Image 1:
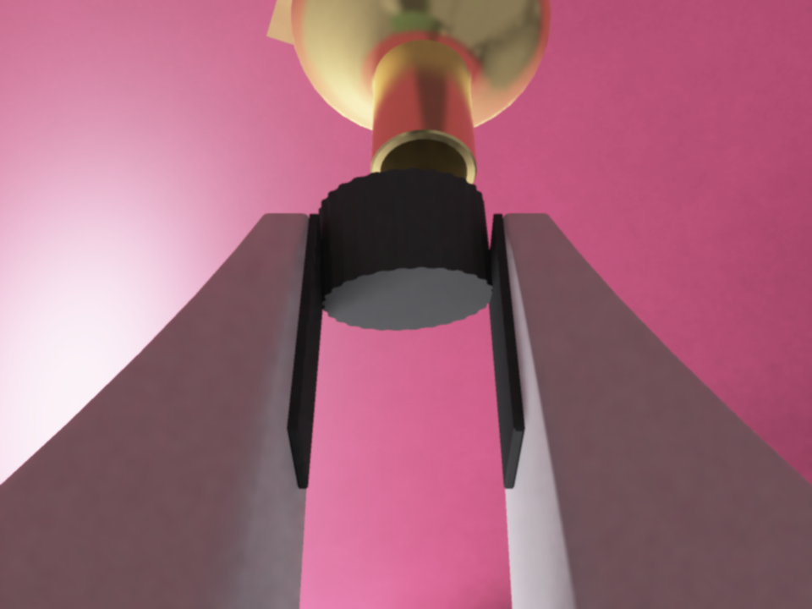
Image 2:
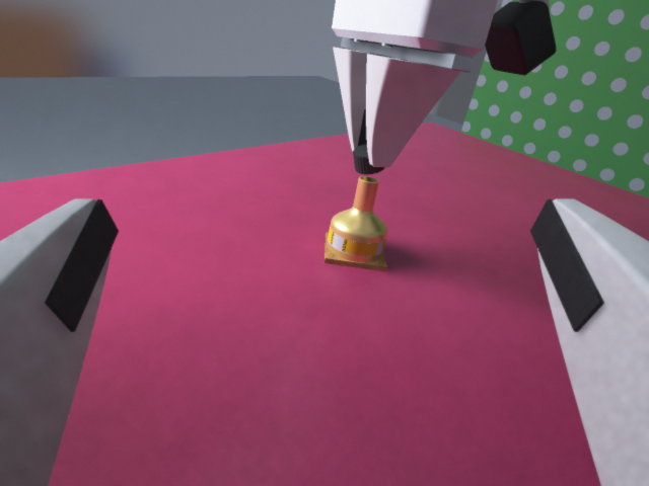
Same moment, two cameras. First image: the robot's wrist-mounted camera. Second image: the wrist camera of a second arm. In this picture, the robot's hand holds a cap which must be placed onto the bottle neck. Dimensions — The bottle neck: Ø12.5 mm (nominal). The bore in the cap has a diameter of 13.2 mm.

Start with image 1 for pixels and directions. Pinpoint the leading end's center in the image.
(401, 209)
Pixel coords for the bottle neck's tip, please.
(423, 173)
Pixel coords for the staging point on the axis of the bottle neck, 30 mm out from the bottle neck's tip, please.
(427, 382)
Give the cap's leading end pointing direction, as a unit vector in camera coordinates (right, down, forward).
[-0.07, -0.93, 0.36]
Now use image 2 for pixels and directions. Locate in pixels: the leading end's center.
(370, 167)
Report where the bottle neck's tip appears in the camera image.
(369, 179)
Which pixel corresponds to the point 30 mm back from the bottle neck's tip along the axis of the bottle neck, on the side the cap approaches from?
(379, 128)
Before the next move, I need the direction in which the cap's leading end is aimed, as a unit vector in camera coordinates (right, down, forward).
[0.15, 0.80, 0.59]
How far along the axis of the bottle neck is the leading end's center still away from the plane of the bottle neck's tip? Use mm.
6.7 mm
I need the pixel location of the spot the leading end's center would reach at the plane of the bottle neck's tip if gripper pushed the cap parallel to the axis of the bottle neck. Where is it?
(368, 178)
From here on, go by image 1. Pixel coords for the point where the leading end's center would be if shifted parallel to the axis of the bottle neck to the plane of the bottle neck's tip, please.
(401, 170)
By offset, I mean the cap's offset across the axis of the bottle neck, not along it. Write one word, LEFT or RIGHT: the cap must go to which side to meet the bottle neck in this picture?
RIGHT
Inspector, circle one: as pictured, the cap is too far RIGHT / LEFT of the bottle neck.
Left
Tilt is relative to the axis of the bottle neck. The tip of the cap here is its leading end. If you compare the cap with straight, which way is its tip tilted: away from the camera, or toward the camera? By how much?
Toward the camera, 20 degrees
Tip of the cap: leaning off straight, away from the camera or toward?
Toward
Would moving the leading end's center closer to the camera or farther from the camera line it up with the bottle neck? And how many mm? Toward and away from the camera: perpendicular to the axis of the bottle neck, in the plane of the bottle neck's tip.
farther, 0.5 mm
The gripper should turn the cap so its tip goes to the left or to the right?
So the tip goes to the right.
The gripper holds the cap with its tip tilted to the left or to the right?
The tip is tilted to the left.
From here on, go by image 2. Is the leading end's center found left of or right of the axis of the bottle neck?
left
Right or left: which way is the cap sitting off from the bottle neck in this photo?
left
